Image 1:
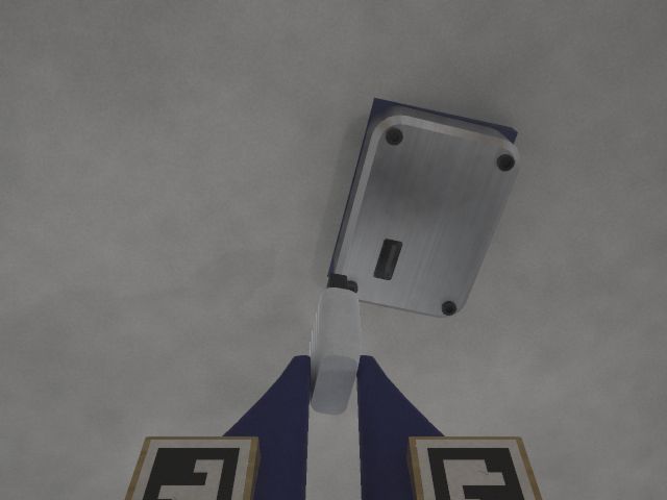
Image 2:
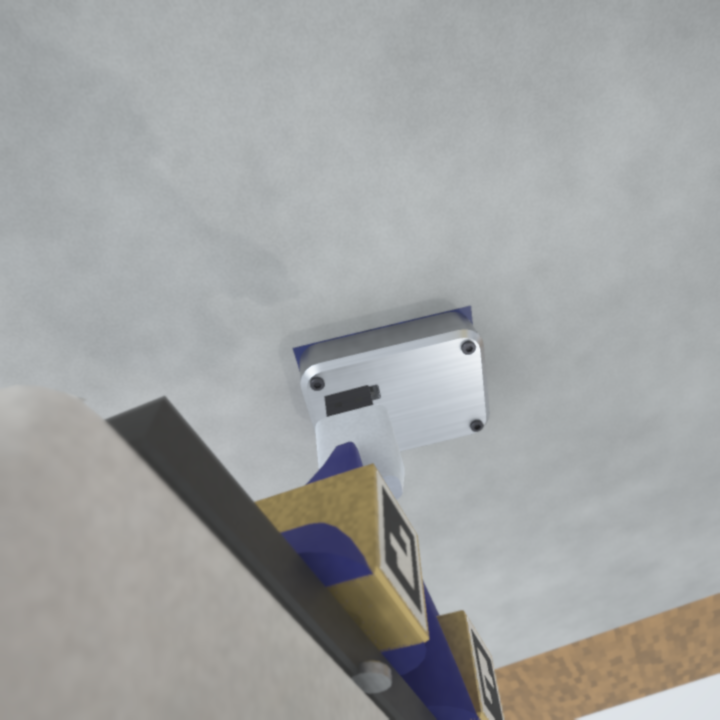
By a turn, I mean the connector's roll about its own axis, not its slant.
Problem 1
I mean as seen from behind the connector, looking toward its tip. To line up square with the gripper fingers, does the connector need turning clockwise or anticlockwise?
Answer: Anticlockwise
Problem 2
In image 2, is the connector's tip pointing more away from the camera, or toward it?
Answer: Away
